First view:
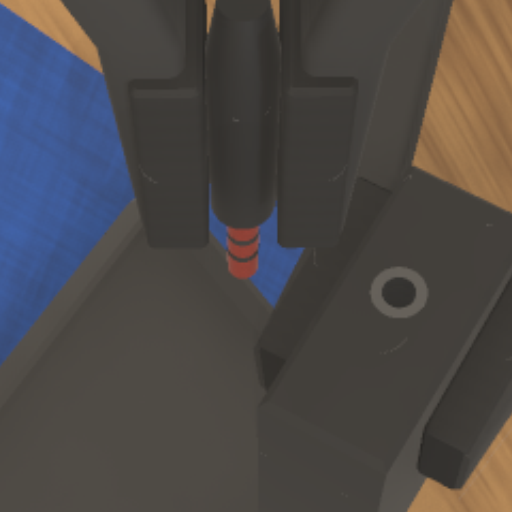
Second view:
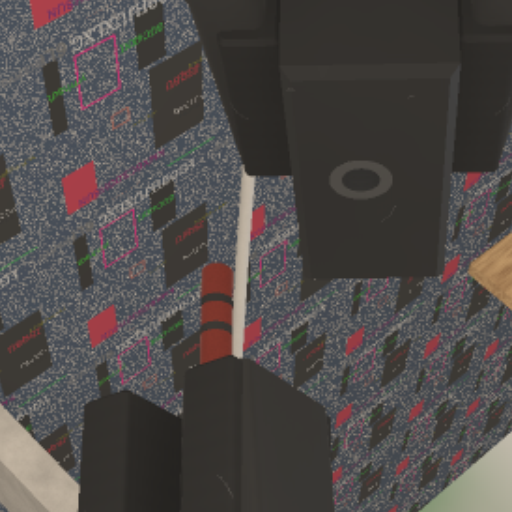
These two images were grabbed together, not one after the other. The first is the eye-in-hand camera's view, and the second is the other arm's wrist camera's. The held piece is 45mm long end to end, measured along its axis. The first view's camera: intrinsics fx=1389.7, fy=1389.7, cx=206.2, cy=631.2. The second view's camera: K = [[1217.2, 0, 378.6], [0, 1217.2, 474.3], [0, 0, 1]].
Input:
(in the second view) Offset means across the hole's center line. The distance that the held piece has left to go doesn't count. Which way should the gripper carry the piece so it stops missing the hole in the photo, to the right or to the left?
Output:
It should carry it to the right.

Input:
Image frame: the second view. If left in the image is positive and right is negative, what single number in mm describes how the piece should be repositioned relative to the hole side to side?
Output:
-15.5 mm

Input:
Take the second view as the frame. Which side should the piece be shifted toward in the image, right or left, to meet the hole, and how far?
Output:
Right, 15.5 mm

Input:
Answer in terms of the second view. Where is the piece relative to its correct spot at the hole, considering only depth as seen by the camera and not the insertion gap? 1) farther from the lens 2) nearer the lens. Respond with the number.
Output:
1

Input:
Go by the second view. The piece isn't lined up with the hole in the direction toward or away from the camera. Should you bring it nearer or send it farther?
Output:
Nearer
